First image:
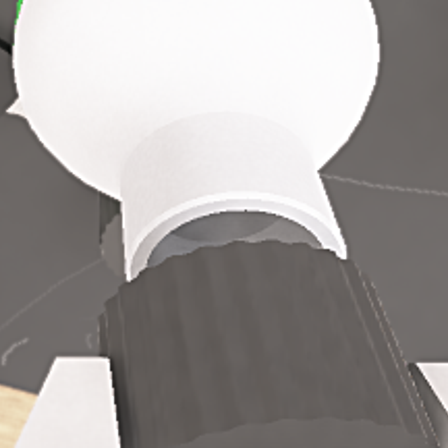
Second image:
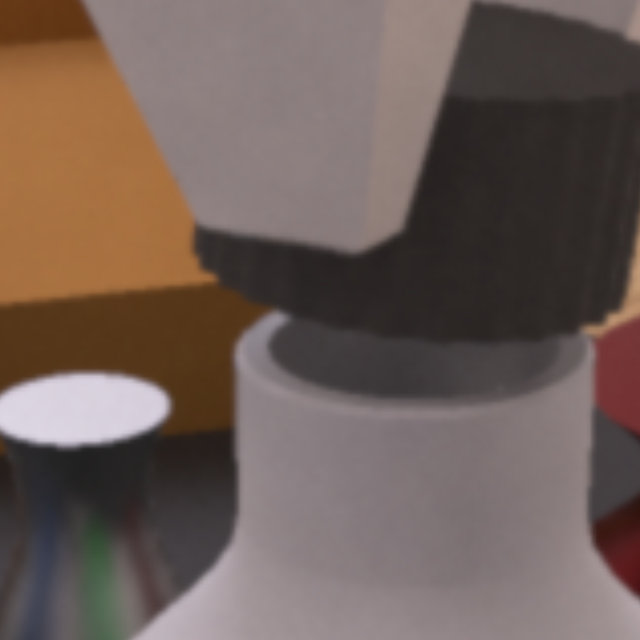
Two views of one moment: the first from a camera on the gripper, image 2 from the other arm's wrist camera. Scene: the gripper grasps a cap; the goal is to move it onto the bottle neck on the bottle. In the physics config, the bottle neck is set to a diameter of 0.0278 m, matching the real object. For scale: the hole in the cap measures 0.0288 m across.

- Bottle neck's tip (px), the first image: (235, 272)
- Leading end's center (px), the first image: (234, 321)
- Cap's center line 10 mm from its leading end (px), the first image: (256, 412)
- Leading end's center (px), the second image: (407, 266)
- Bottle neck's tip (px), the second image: (413, 343)
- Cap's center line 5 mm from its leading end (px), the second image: (416, 204)
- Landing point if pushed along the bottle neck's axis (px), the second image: (406, 349)
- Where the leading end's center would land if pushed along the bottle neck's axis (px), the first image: (224, 272)
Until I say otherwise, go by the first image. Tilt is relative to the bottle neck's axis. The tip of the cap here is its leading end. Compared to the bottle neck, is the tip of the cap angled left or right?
Left.
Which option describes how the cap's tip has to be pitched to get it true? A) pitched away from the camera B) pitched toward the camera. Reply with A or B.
A
